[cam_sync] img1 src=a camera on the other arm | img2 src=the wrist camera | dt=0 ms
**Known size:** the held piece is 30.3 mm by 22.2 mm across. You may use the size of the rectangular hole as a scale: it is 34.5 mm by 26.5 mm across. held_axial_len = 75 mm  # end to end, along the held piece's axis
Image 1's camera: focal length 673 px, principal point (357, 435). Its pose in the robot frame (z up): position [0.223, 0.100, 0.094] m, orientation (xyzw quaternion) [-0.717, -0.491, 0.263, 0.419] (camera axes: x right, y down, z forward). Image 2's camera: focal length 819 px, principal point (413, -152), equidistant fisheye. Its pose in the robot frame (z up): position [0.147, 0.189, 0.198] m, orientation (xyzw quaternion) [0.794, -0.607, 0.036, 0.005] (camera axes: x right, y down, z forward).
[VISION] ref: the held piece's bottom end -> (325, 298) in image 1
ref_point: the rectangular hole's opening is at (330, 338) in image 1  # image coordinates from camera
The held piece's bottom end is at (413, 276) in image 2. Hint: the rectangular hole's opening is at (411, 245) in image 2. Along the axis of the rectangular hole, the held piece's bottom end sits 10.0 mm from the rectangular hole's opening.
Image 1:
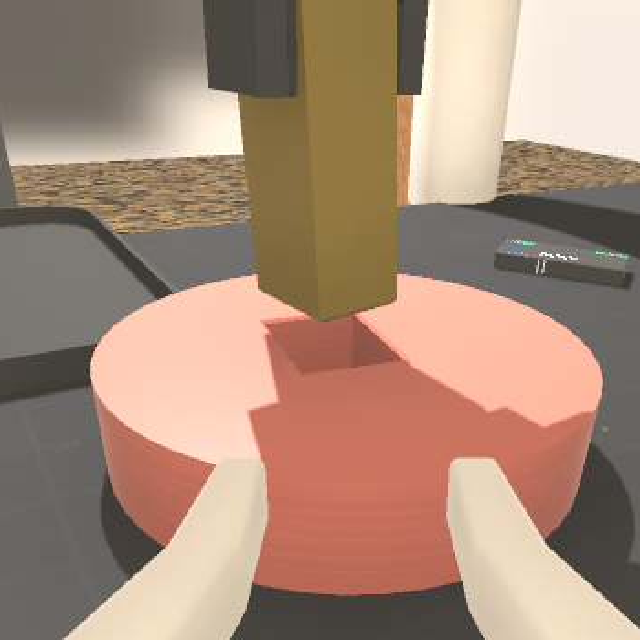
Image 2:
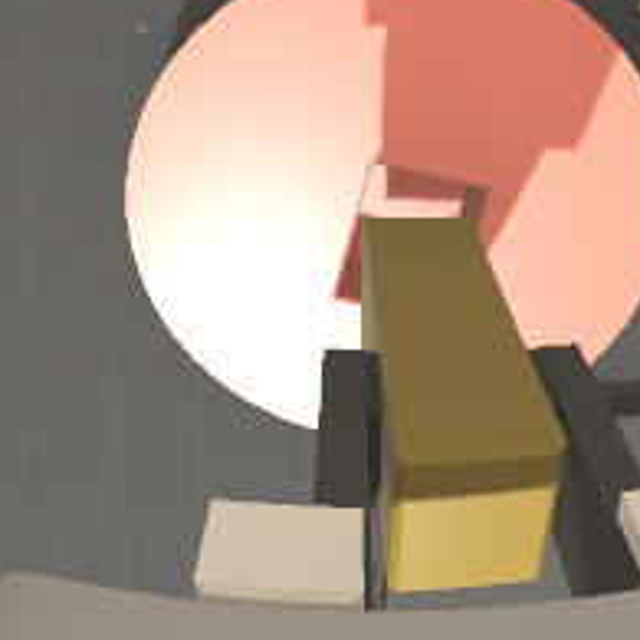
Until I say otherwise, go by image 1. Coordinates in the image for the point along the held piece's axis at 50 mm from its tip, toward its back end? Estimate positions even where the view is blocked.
(313, 76)
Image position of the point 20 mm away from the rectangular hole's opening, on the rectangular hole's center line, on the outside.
(332, 262)
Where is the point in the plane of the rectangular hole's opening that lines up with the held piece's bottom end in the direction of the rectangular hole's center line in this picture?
(325, 335)
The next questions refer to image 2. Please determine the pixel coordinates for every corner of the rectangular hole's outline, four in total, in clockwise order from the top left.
(373, 164), (489, 190), (447, 319), (335, 296)
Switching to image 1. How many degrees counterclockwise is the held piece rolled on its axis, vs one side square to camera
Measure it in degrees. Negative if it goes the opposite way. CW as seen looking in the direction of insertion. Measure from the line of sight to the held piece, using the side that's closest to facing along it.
32
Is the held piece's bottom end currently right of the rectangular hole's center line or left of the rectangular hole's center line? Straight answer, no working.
left
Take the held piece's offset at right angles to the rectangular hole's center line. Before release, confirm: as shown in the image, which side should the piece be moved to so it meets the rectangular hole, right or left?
Right
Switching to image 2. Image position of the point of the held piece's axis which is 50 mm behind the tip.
(448, 422)
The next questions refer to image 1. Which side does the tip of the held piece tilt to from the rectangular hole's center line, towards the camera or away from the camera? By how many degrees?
0°
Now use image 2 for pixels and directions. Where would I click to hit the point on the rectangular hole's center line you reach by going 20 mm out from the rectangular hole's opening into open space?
(417, 287)
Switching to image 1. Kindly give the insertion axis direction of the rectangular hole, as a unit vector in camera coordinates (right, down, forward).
[-0.03, 0.86, 0.51]
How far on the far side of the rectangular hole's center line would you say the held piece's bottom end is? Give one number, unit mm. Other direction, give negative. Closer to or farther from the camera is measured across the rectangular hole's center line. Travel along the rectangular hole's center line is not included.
2.3
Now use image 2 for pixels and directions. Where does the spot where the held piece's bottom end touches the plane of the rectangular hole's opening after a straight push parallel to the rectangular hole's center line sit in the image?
(410, 256)
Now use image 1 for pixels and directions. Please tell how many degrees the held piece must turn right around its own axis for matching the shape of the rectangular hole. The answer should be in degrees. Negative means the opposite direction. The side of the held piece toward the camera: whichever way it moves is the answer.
-13
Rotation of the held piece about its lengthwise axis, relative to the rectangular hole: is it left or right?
right
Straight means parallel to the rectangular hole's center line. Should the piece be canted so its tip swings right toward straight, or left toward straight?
Left
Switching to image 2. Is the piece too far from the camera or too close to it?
Too far from the camera, by 2.7 mm.
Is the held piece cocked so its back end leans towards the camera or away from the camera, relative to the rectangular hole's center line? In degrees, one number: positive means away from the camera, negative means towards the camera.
3
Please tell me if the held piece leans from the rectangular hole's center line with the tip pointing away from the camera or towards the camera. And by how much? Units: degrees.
towards, 3°
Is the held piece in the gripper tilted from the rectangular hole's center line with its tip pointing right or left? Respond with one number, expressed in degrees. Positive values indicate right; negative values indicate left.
-2
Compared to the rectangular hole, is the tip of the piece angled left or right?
Left.
